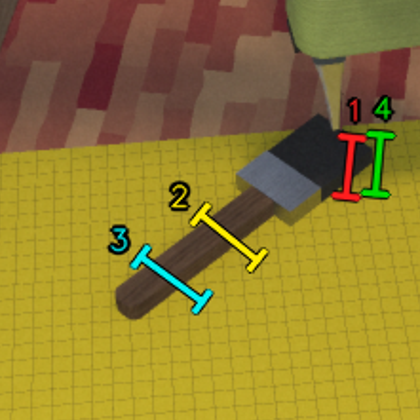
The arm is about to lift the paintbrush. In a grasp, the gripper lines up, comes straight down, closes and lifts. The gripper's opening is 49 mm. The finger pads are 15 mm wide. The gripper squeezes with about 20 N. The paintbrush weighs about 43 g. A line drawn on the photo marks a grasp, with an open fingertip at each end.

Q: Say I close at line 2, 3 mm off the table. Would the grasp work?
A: Yes.
